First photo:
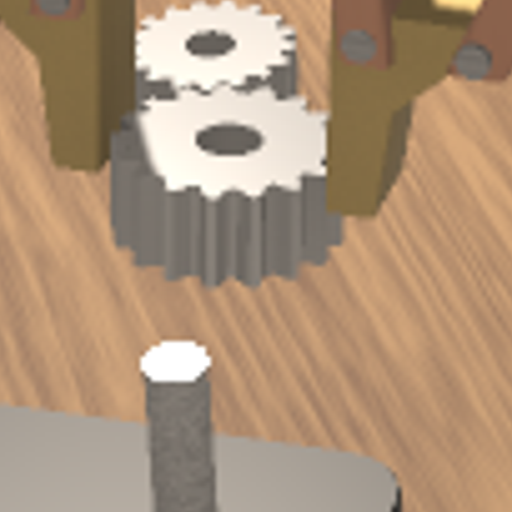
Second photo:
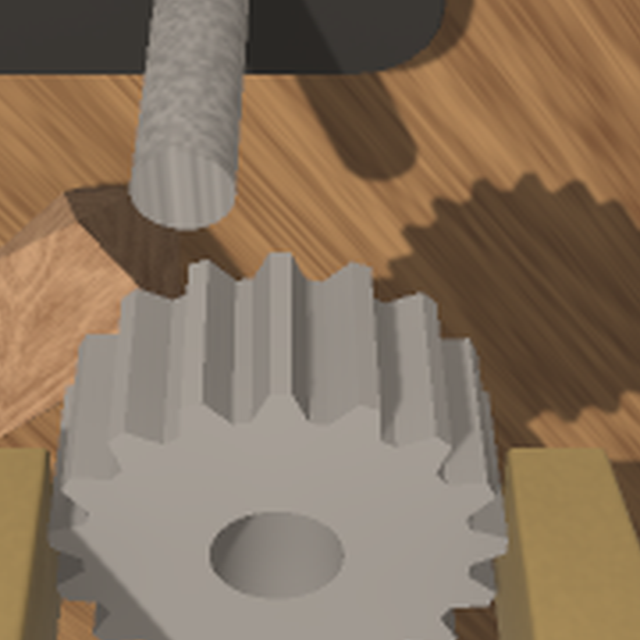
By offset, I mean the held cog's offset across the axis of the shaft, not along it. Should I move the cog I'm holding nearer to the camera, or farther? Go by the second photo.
I should move it farther.
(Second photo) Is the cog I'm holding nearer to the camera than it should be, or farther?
It's nearer than it should be.
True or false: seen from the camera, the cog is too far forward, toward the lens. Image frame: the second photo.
True
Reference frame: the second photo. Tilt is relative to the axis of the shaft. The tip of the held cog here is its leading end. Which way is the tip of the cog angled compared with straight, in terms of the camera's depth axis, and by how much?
Away from the camera, 5°
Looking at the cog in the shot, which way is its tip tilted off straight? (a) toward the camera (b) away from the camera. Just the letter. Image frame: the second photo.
b
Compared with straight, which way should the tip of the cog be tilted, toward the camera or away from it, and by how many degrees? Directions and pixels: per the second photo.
Toward the camera, 5°
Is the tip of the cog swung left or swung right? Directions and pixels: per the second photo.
It's swung left.
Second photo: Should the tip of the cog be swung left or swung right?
It should be swung right.
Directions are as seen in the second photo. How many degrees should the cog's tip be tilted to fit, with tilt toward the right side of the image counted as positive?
2°
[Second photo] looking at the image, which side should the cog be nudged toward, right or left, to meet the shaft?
left
